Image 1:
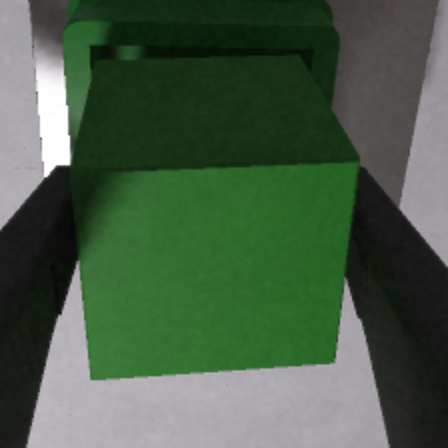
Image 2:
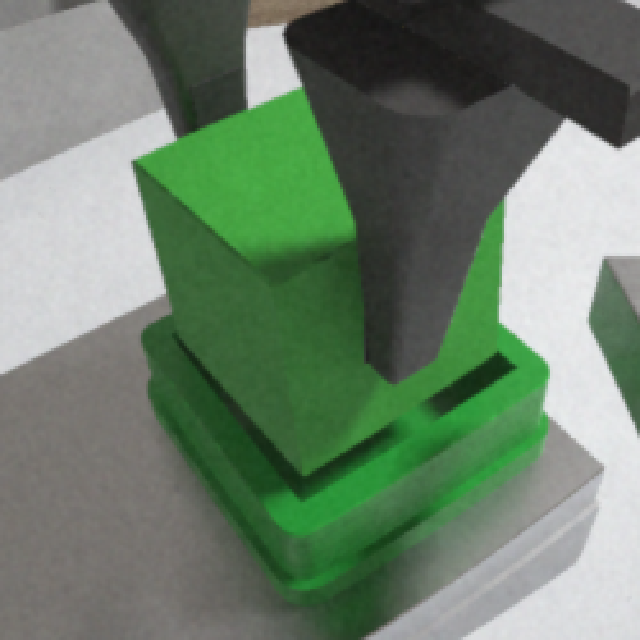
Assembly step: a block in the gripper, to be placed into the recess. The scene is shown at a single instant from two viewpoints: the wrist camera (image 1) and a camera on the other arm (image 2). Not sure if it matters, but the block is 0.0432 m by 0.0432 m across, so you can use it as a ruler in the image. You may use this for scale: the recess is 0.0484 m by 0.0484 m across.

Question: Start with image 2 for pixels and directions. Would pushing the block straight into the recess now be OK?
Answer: No. Swing the block's rear end 2.4° nearer to the camera, pivoting on its leading end. Then guide it straight in.

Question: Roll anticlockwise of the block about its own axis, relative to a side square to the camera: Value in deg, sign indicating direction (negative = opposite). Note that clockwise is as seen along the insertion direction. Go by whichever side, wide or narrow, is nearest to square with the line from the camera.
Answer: 31.8
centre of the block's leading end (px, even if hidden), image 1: (198, 144)
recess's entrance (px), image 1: (199, 144)
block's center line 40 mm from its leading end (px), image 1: (215, 270)
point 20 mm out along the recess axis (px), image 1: (201, 195)
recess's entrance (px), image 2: (338, 351)
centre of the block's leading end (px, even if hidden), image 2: (332, 347)
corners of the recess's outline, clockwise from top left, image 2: (169, 334), (364, 236), (518, 367), (301, 502)
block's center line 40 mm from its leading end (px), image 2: (311, 167)
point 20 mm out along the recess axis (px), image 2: (332, 273)
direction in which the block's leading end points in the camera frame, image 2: [0.16, 0.76, 0.63]
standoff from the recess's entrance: 2.3 mm
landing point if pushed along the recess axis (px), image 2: (333, 355)
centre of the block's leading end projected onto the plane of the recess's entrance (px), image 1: (198, 139)
